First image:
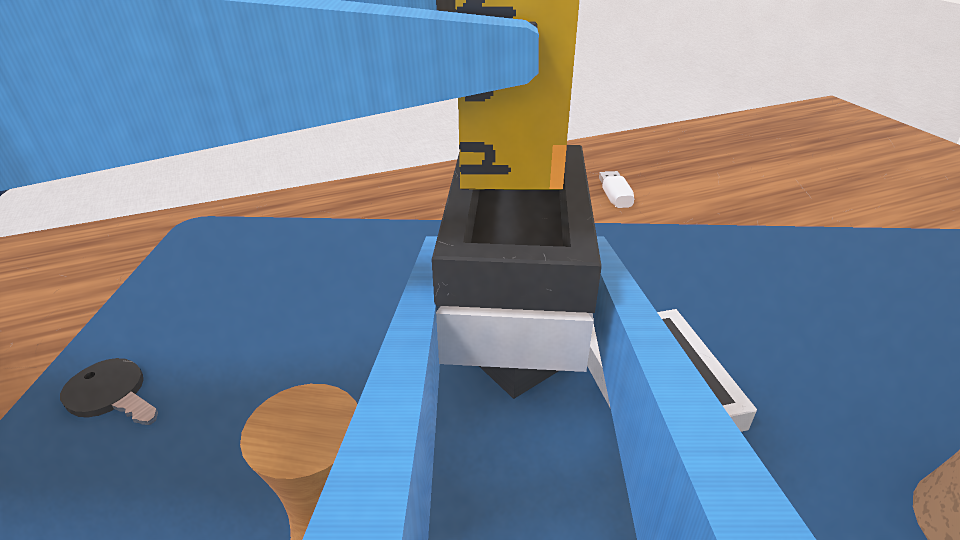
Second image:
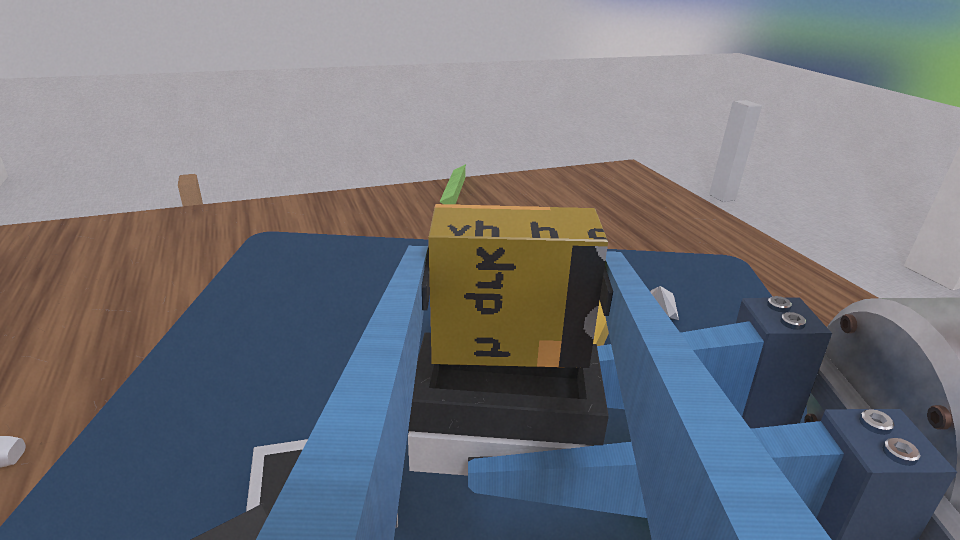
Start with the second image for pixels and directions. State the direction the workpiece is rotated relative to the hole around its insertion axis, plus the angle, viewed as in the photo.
counterclockwise, 3°
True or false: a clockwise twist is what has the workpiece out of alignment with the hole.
False
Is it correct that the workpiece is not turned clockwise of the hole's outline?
Yes
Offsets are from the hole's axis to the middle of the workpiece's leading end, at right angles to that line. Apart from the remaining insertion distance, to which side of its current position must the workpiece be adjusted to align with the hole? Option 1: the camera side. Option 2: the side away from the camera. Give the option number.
2
